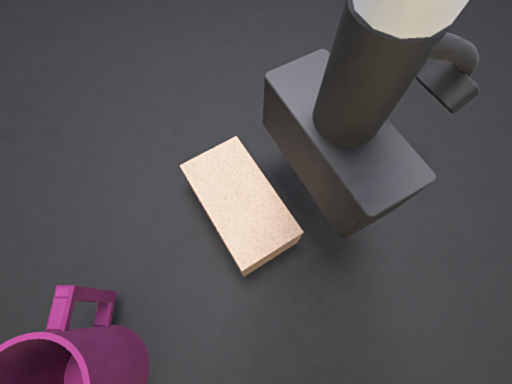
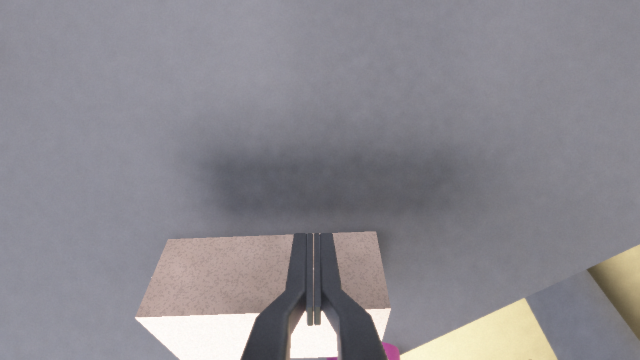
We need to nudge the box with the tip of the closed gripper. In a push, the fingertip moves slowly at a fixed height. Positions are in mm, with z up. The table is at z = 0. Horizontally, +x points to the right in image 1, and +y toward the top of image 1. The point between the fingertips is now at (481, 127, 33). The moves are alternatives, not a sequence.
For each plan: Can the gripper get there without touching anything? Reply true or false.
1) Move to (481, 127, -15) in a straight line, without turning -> false
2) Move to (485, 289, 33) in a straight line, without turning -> true
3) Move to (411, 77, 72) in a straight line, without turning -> true
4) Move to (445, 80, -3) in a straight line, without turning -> false
